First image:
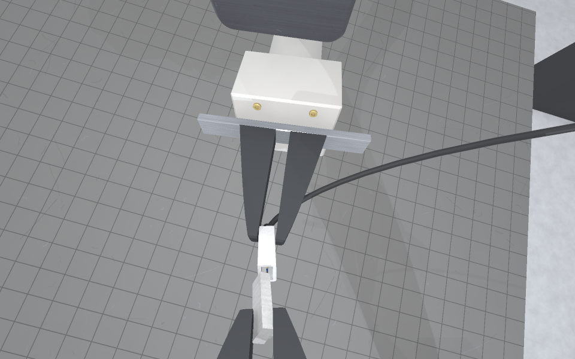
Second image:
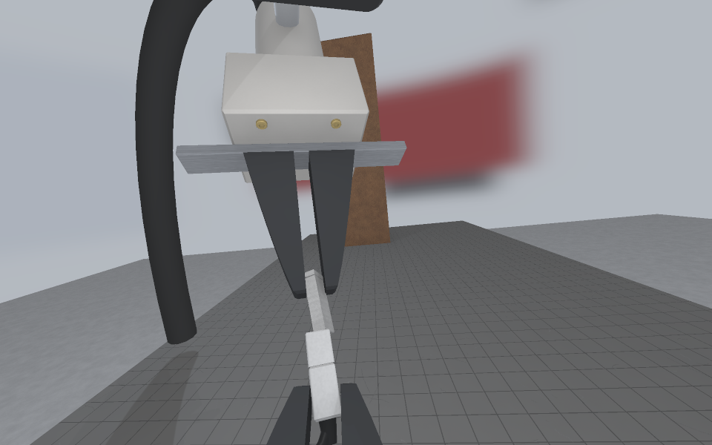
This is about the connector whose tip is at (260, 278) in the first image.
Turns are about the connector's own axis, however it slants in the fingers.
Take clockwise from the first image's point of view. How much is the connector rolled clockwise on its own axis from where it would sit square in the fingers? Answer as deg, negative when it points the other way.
25
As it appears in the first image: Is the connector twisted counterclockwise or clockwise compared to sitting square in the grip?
clockwise
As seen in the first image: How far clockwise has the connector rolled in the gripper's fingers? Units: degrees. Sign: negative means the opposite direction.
25
